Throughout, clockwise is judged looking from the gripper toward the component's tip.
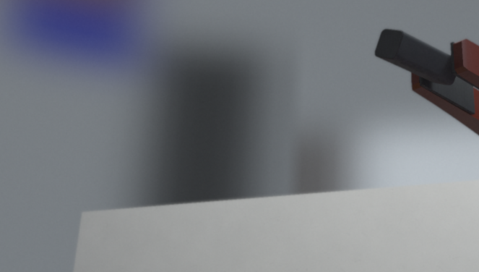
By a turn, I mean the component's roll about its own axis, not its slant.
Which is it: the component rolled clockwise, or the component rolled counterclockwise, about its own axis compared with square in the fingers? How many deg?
Counterclockwise, 28.1 degrees
